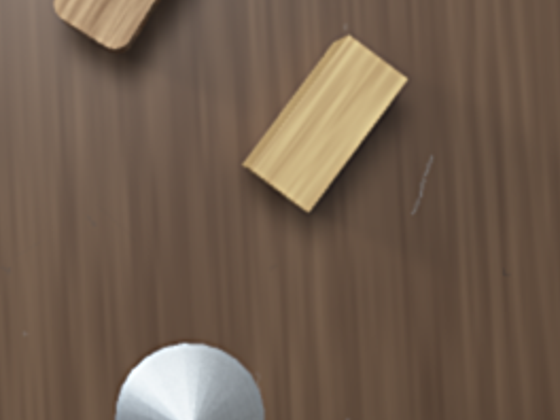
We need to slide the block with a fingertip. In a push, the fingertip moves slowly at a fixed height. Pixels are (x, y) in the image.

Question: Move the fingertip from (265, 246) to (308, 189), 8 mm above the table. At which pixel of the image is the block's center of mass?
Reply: (321, 123)

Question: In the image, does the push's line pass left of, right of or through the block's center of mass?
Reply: Right of it

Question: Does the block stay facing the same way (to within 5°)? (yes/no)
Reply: no
